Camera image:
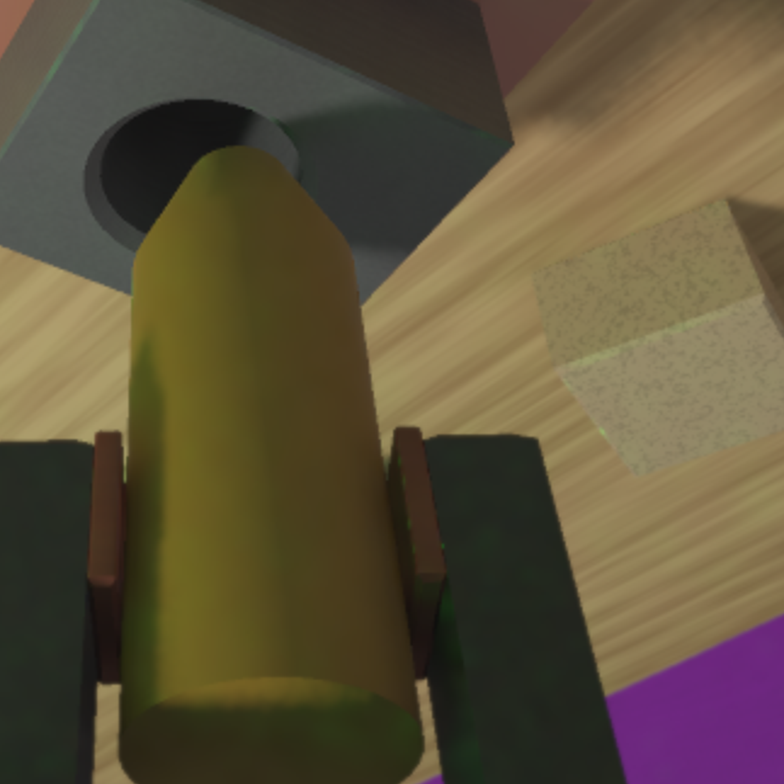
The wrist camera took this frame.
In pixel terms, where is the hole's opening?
(200, 187)
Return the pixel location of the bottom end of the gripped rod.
(237, 183)
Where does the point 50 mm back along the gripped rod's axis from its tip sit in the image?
(261, 587)
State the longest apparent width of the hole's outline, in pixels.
203 px
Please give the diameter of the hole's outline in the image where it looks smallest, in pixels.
147 px
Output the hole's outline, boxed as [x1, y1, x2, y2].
[99, 110, 302, 257]
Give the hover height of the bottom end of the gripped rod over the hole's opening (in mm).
4.0 mm
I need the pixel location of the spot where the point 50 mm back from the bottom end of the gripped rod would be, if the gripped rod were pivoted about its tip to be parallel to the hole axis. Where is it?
(241, 587)
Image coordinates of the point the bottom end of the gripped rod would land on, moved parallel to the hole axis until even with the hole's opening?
(237, 159)
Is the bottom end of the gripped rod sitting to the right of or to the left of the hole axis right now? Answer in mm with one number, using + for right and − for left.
4.4
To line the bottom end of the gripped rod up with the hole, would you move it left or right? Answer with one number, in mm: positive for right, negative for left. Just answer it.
-4.4
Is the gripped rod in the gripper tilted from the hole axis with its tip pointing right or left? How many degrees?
Left, 2 degrees
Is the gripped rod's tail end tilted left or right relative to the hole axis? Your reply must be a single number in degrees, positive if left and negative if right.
-2
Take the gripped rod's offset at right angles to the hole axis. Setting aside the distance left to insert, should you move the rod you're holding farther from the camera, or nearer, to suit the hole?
Farther
